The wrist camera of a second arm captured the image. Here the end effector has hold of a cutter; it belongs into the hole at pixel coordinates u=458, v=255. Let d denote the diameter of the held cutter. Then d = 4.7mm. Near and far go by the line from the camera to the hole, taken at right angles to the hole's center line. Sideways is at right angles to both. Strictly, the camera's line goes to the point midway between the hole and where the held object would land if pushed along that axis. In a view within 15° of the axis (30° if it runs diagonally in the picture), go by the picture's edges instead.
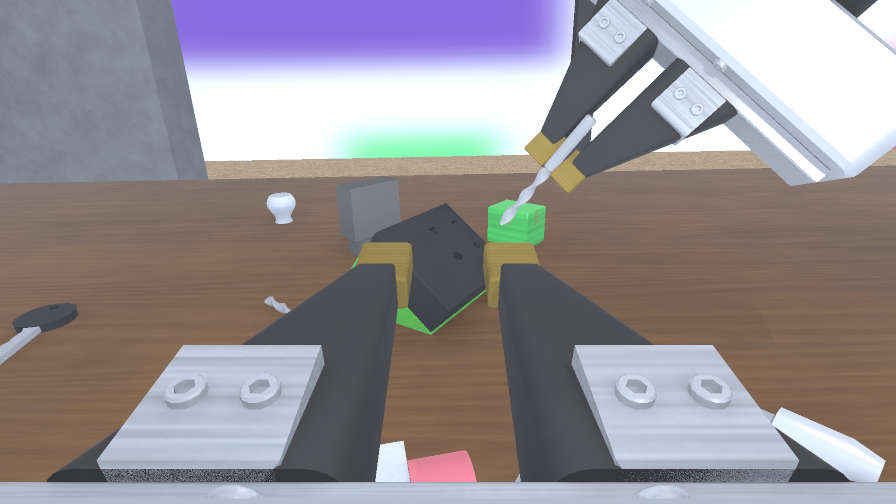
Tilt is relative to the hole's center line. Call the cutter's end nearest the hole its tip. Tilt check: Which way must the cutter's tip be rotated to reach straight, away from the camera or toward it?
The tip must be rotated 5° away from the camera.

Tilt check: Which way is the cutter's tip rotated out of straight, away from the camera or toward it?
The tip is rotated 5° toward the camera.

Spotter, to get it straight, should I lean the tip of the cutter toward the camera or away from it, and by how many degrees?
Away from the camera, 5°

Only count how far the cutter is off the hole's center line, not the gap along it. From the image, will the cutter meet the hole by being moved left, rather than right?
Yes

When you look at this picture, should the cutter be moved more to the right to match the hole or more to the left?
left

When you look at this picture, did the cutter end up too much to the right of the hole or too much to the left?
right
